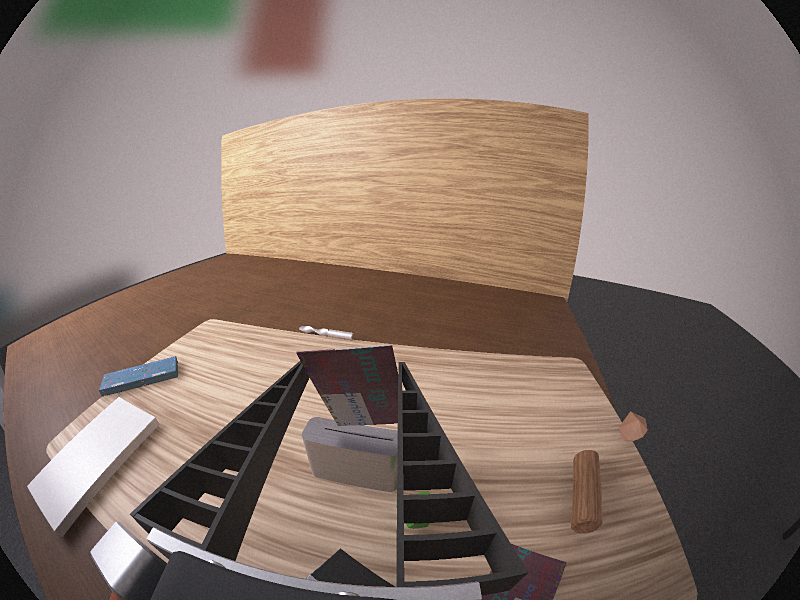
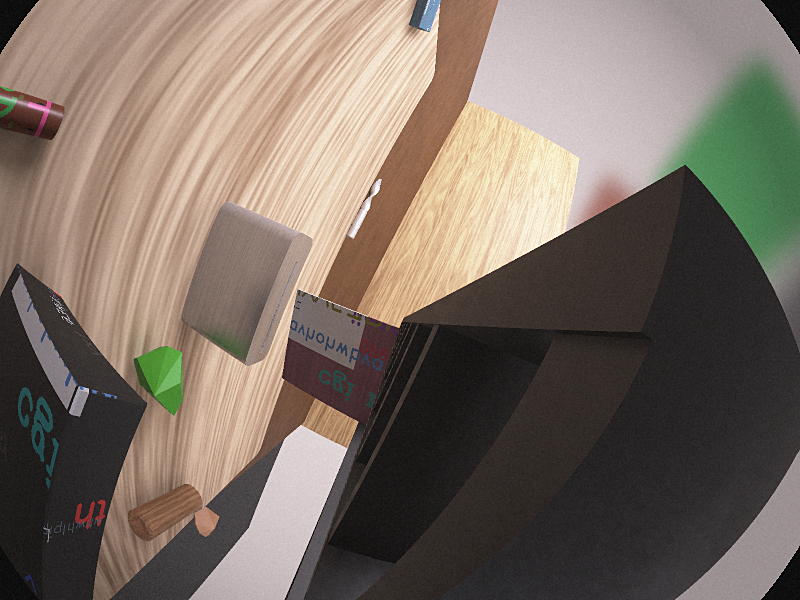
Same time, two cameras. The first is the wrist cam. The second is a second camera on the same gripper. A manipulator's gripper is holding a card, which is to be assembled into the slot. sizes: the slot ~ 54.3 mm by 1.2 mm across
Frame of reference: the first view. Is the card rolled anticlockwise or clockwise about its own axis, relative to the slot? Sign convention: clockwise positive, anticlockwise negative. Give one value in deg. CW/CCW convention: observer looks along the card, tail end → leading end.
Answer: -9
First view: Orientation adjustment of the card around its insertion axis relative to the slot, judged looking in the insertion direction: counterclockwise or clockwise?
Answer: clockwise
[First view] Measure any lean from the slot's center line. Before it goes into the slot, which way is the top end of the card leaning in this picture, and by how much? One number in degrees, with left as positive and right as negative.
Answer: 11°
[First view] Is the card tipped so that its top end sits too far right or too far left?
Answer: left
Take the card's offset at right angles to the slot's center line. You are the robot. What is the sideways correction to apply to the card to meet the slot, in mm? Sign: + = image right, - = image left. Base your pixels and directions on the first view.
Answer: -11.5 mm
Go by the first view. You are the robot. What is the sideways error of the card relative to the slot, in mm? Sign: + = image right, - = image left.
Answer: +11.5 mm
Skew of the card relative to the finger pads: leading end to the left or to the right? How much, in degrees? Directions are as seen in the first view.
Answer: 7 degrees right
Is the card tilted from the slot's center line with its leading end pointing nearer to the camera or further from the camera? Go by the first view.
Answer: Further
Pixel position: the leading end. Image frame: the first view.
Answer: (372, 424)
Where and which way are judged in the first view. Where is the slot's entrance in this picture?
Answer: (358, 434)
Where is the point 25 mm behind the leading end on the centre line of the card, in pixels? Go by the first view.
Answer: (365, 407)
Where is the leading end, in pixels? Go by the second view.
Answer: (288, 335)
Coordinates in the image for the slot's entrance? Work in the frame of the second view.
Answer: (277, 308)
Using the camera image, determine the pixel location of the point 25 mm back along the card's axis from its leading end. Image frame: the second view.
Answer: (323, 353)
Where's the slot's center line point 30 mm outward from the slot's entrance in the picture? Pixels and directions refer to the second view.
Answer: (324, 333)
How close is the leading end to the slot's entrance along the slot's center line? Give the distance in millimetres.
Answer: 11.2 mm
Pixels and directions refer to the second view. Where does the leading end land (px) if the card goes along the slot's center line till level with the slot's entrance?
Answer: (272, 326)
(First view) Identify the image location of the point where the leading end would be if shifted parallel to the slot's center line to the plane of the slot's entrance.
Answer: (372, 434)
